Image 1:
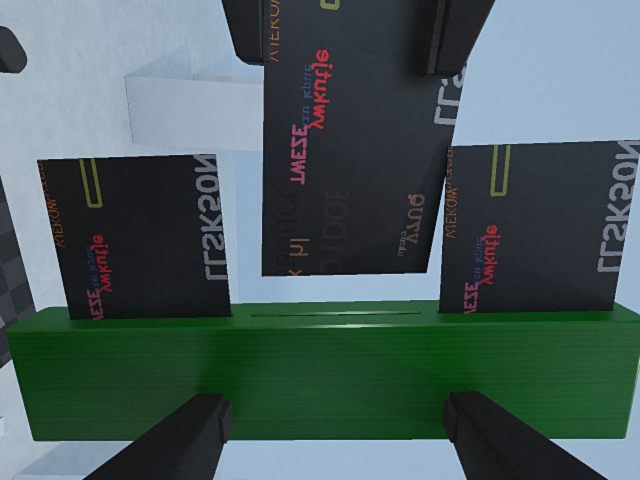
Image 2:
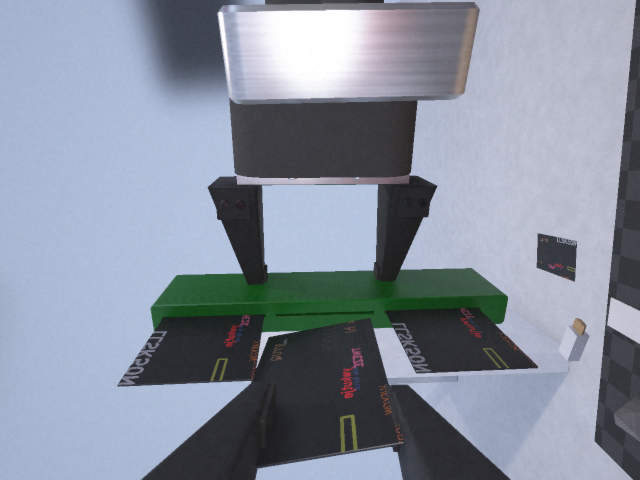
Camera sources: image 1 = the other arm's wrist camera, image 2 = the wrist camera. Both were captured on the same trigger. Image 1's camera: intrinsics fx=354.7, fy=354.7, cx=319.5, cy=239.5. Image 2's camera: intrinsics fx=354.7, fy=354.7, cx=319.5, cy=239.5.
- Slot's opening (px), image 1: (334, 313)
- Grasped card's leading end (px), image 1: (347, 274)
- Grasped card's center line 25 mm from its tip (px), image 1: (355, 197)
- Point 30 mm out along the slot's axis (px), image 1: (332, 222)
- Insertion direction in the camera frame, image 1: [0.03, 0.97, 0.23]
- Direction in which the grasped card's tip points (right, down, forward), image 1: [-0.07, 0.93, 0.35]
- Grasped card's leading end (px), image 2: (319, 328)
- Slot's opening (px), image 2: (325, 314)
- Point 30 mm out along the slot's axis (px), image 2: (331, 346)
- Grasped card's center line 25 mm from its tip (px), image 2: (317, 351)
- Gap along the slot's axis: 1.3 cm
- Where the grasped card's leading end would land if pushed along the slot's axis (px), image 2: (317, 315)
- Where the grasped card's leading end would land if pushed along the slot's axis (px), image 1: (348, 312)
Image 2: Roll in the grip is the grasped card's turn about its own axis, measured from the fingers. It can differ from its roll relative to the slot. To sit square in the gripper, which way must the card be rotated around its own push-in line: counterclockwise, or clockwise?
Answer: It must be rotated clockwise, by 12 degrees.
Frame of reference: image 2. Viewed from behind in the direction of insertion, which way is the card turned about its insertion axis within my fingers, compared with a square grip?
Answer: Anticlockwise
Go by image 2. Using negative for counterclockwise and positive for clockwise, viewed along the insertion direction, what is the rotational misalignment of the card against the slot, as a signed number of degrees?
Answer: -12°
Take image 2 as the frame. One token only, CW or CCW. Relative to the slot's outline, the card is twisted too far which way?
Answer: CCW
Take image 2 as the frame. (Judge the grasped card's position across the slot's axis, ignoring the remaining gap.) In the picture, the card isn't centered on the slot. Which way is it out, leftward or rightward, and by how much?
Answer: Leftward, 5 mm
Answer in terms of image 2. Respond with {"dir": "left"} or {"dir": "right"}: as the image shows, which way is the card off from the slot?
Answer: {"dir": "left"}
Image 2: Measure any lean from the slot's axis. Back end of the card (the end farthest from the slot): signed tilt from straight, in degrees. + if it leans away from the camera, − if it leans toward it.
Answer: -8°
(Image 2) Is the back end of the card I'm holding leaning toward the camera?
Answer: Yes.
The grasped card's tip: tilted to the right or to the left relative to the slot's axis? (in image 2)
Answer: Right
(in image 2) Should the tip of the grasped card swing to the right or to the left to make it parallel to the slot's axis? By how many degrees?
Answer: Left, 5 deg
